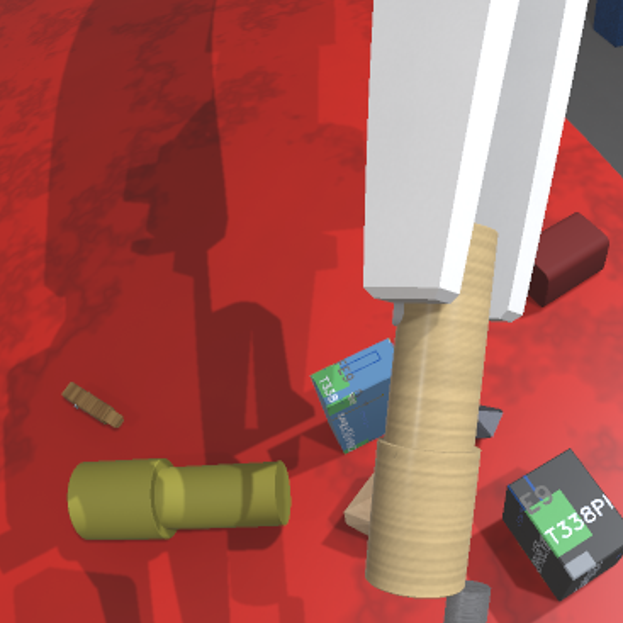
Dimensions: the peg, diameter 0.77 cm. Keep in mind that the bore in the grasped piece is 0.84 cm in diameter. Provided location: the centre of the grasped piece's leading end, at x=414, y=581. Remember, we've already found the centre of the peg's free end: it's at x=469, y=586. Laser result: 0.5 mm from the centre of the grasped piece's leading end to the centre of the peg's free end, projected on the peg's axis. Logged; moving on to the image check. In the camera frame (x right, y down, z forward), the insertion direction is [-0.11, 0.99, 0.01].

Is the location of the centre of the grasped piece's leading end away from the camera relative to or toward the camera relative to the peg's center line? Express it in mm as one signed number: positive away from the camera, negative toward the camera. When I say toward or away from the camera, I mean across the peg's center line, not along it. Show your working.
Leading end at x=414, y=581, peg at x=469, y=586
Gap along the axis ≈ 0.5 mm
Pushed straight on, it lands at x=414, y=583
Its miss has a component of 3.4 px toward the camera
Scale that way ≈ 1.64 px/mm
Offset = 3.4 / 1.64 = 2.1 mm
Answer: -2.1

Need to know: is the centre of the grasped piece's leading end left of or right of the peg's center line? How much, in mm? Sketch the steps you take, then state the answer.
Leading end at x=414, y=581, peg at x=469, y=586
Gap along the axis ≈ 0.5 mm
Pushed straight on, it lands at x=414, y=583
Its miss has a component of 55.0 px left
Scale that way ≈ 5.66 px/mm
Offset = 55.0 / 5.66 = 9.7 mm
Answer: left, 9.7 mm
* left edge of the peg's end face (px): x=447, y=584
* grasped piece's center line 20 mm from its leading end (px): x=426, y=470
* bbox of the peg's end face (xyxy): [448, 580, 491, 593]
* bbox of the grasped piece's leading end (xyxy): [364, 565, 464, 599]
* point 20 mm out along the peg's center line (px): x=482, y=477
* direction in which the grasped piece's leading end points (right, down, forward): [-0.11, 0.99, 0.05]
